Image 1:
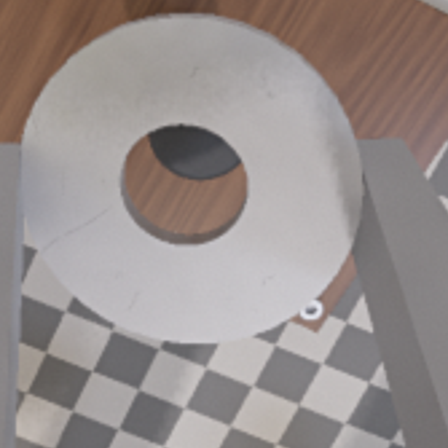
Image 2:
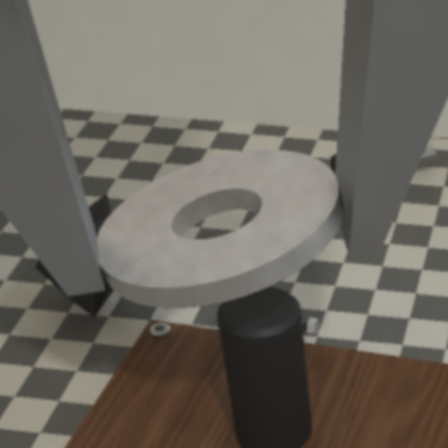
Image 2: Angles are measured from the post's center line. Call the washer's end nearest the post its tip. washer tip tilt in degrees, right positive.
10.6

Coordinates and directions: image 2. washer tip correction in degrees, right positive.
-10.6

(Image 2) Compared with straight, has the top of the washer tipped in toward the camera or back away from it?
It has tipped 3.6 degrees back away from the camera.

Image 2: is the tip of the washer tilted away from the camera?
no

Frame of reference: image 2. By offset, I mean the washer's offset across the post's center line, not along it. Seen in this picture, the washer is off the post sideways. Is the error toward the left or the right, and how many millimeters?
Toward the left, 5 mm
